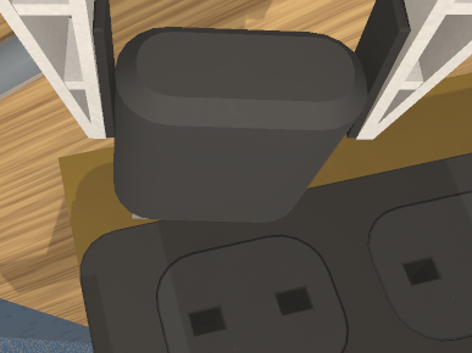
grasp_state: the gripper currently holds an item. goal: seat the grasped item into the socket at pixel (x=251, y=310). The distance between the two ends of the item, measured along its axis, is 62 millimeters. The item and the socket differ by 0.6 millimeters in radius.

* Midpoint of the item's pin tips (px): [195, 212]
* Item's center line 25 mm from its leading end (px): [210, 168]
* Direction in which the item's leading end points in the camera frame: [-0.04, 0.42, 0.91]
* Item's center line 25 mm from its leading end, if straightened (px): [202, 159]
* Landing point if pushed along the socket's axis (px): [190, 251]
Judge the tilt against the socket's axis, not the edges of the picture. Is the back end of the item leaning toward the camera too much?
Yes
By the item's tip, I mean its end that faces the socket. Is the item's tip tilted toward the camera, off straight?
No.
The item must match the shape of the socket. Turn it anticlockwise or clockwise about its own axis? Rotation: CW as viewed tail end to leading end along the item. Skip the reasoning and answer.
Anticlockwise
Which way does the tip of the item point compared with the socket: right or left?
Left
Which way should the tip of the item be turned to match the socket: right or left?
Right
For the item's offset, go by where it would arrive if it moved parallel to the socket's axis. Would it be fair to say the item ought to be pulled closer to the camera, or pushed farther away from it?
pulled
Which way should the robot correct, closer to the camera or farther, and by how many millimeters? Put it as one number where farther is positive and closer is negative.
-10.7 mm
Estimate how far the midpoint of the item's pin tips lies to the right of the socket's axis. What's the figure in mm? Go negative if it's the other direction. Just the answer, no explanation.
-18.0
